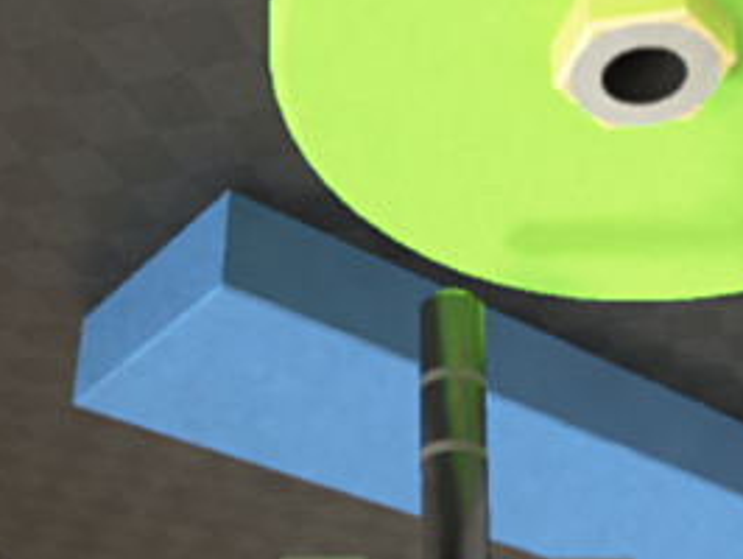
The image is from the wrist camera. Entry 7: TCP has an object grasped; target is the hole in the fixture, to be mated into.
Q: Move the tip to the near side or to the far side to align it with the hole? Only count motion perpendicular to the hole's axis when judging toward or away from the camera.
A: near side
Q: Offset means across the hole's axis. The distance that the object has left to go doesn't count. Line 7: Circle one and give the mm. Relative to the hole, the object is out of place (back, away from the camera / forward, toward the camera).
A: Back, away from the camera, 27.8 mm
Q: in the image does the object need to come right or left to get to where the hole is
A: right
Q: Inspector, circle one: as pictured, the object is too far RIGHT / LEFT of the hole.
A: Left
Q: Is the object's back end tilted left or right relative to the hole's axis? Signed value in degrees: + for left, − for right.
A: -0.9
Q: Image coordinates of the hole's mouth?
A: (643, 76)
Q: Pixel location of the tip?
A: (451, 301)
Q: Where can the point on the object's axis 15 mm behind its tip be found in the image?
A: (453, 440)
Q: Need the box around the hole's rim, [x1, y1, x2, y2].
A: [599, 45, 688, 105]
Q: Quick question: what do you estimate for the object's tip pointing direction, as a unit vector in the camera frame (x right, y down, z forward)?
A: [-0.02, -0.92, 0.40]
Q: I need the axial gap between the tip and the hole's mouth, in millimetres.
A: 2.7
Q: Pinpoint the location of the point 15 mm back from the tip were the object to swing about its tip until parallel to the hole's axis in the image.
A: (450, 439)
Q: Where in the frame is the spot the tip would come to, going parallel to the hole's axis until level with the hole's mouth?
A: (451, 278)
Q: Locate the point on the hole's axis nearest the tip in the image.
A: (645, 102)
